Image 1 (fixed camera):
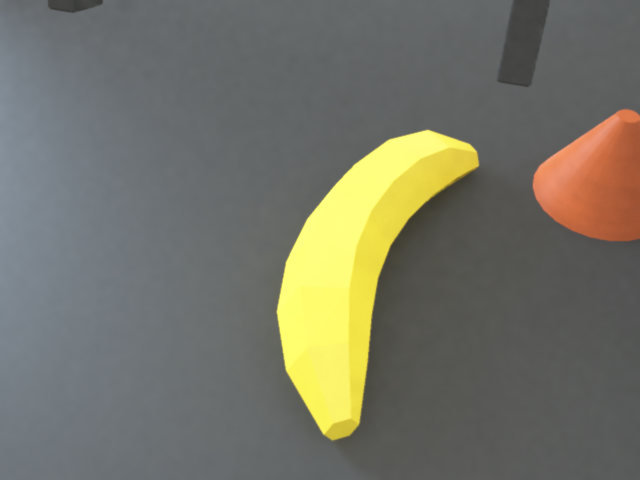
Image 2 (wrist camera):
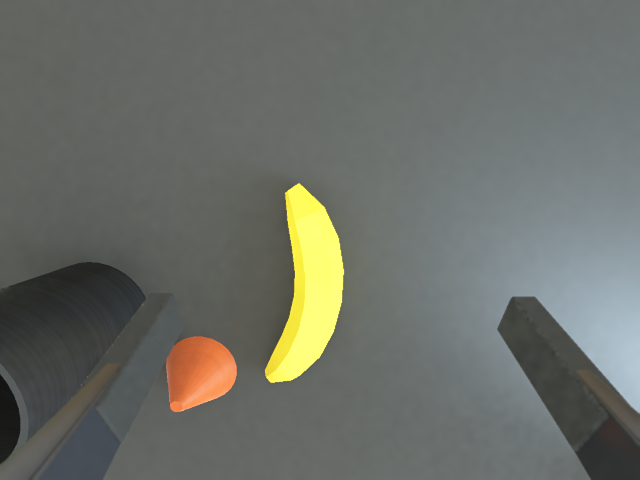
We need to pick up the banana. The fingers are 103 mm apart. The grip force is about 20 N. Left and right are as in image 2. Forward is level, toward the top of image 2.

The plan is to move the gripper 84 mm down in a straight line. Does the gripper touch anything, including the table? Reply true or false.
false
